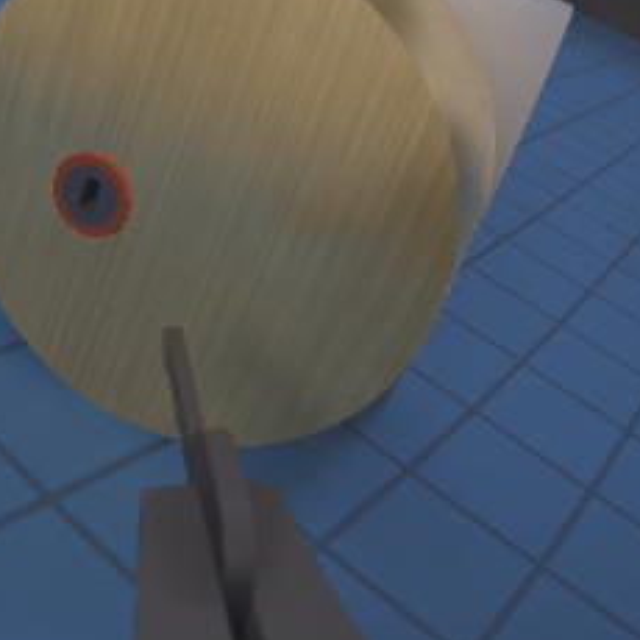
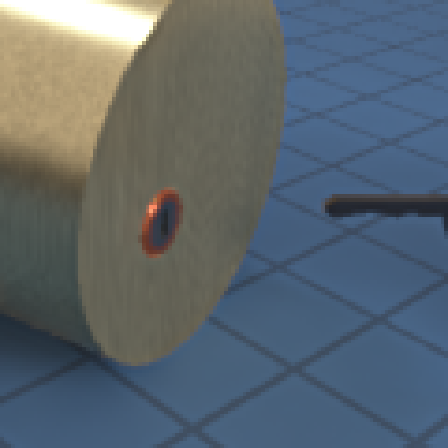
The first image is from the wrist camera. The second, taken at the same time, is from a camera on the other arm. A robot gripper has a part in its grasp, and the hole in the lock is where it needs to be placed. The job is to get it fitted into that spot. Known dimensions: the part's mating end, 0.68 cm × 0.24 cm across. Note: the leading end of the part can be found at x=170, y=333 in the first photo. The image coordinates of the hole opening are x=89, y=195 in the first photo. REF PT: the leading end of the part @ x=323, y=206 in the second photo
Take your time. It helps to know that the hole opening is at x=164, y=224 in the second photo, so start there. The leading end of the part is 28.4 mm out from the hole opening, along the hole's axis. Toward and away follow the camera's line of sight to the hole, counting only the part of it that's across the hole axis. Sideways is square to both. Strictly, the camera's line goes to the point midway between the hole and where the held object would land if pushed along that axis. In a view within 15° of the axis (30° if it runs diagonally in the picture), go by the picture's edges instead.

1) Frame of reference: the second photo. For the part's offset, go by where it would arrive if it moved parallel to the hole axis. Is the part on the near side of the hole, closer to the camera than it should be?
No
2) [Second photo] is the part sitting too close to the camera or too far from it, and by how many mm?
too far from the camera, 28 mm
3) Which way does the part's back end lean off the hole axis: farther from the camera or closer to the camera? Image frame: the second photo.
farther
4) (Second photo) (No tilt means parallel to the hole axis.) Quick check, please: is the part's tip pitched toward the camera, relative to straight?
Yes
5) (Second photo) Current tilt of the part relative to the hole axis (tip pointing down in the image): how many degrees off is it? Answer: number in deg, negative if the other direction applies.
+17
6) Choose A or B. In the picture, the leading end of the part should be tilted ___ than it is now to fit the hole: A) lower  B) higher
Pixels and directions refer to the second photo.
B
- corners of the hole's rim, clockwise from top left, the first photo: x=87, y=175, x=101, y=182, x=90, y=215, x=77, y=208
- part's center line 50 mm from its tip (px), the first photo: x=219, y=570
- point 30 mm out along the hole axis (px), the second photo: x=273, y=260
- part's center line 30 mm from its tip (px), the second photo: x=437, y=206
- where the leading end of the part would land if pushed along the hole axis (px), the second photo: x=227, y=177
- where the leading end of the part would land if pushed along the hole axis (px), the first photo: x=236, y=271
